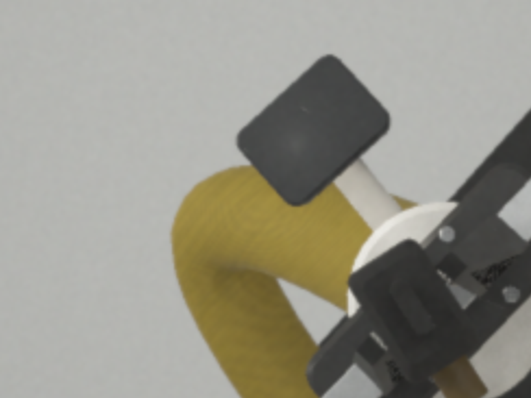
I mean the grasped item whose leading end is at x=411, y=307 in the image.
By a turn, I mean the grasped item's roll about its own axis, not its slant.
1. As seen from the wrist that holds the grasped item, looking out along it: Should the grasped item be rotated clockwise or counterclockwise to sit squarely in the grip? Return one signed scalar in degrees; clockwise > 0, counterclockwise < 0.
13
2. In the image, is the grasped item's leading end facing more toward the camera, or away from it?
Toward
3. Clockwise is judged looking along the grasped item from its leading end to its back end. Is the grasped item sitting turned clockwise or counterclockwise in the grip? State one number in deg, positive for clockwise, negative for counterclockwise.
13
